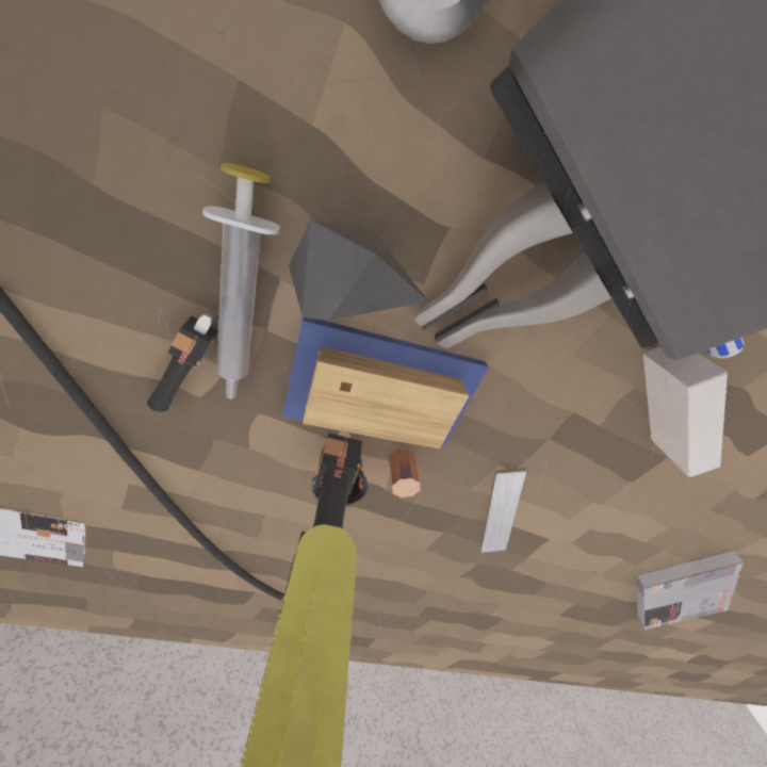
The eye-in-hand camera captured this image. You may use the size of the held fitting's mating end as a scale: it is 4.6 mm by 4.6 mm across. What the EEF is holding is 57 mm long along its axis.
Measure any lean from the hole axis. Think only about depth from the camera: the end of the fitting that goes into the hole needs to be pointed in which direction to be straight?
Toward the camera

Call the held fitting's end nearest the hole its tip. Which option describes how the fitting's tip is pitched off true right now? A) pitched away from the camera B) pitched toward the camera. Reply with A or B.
A

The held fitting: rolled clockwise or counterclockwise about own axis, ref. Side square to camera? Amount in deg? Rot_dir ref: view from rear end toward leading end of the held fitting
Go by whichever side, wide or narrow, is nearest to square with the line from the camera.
Hard to tell from this view: somewhere between 14° clockwise and 16° counterclockwise. A closer look or another angle would help.

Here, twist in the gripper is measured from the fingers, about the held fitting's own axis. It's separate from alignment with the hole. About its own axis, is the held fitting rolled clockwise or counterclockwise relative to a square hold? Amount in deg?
Hard to tell from this view: somewhere between 19° clockwise and 11° counterclockwise. A closer look or another angle would help.

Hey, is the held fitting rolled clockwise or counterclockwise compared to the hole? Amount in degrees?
Unclear from this view: somewhere between 14° clockwise and 16° counterclockwise. I'd look again from closer, or from another side.

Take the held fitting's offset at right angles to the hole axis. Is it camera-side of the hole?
No.

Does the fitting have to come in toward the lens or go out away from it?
in

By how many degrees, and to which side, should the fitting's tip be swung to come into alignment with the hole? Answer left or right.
5 degrees, left

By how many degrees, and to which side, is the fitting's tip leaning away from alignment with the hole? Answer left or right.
5 degrees, right
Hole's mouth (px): [345, 387]
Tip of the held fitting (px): [343, 434]
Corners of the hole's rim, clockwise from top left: [341, 381], [352, 383], [349, 392], [338, 390]
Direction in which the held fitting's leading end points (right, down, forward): [0.02, -0.53, 0.85]
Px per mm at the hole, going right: 2.3
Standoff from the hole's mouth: 28.3 mm
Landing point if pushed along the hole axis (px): [345, 390]
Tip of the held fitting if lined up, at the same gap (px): [344, 431]
